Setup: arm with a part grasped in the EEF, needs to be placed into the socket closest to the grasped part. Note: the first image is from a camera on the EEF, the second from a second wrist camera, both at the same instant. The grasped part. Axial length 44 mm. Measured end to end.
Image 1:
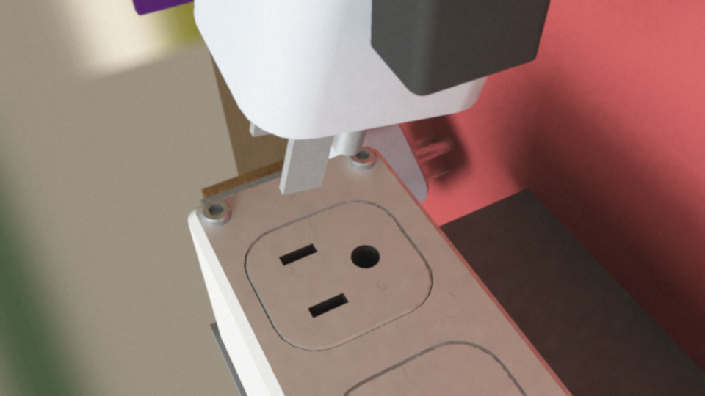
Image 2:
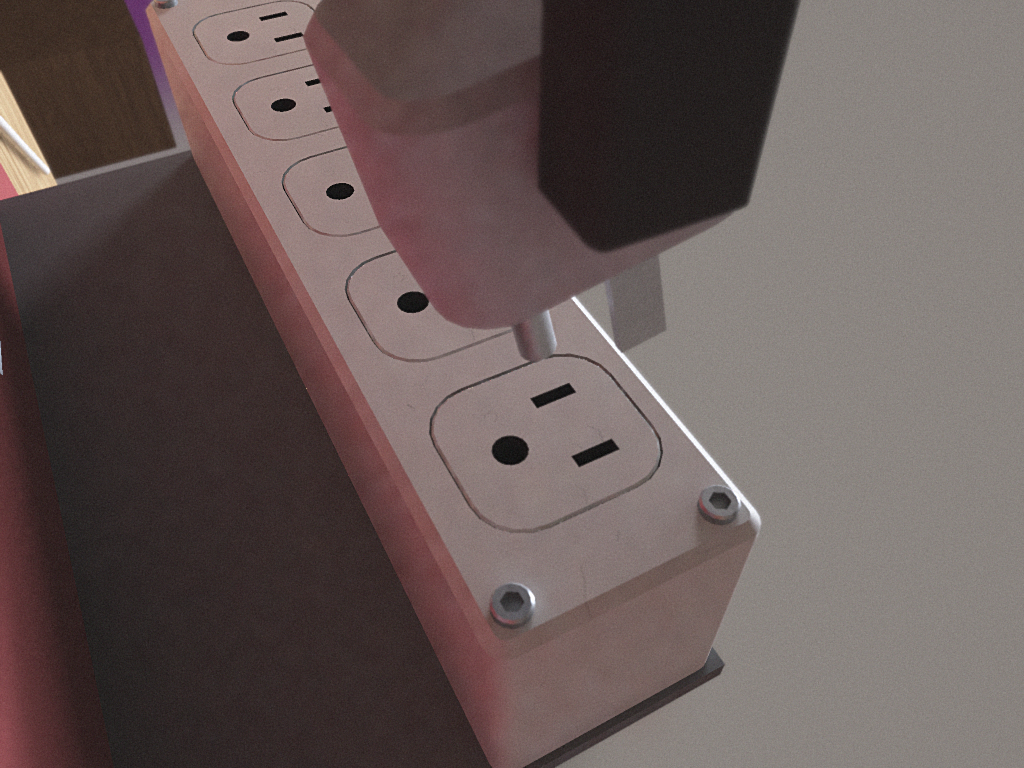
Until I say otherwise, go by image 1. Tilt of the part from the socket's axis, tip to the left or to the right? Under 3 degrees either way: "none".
left
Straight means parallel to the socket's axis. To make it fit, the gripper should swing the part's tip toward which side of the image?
Right
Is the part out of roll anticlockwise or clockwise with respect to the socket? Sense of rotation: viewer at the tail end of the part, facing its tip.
clockwise
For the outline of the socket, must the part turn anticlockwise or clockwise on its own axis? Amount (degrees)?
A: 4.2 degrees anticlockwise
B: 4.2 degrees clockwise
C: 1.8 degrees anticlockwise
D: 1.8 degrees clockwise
C
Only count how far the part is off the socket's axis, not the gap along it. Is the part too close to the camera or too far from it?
Too far
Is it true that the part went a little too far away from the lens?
Yes
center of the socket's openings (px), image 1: (337, 268)
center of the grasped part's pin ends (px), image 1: (313, 153)
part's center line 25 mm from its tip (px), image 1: (345, 22)
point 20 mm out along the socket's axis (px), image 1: (335, 197)
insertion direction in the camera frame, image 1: [0.00, 0.66, 0.75]
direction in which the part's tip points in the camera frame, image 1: [-0.21, 0.65, 0.73]
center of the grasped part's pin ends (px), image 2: (579, 328)
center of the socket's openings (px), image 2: (544, 435)
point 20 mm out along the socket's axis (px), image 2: (548, 343)
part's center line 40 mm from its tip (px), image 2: (513, 22)
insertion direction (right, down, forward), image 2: [0.00, 0.66, 0.75]
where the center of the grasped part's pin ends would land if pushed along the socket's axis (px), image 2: (568, 455)
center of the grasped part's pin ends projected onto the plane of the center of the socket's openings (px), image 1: (319, 252)
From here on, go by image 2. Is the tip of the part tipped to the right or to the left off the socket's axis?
right
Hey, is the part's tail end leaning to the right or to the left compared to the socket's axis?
left
